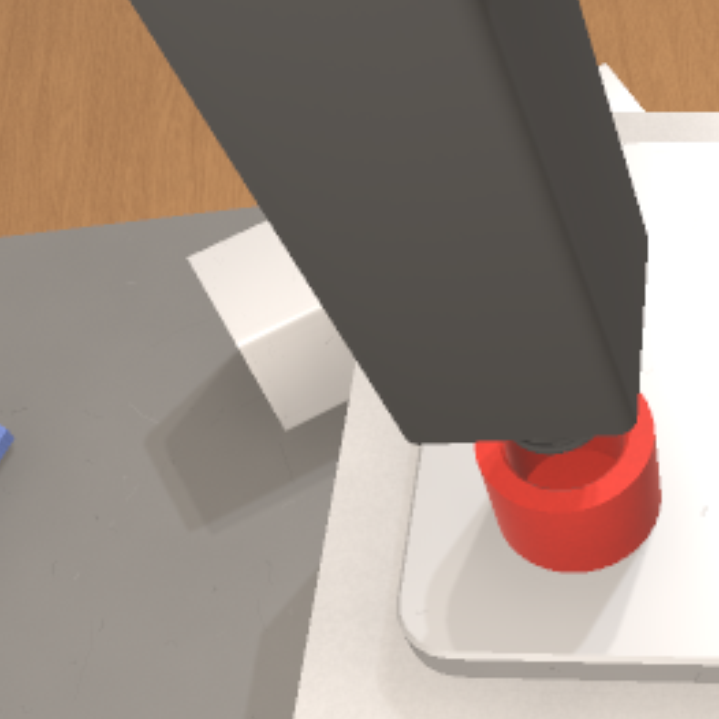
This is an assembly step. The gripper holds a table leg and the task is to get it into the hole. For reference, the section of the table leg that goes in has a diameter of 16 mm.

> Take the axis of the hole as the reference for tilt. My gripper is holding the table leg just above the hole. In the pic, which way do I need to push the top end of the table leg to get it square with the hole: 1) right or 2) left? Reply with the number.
1
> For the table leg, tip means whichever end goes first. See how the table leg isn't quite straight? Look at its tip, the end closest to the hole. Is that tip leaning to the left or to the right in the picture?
Right
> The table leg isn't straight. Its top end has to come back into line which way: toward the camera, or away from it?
away
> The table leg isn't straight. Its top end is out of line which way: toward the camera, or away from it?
toward
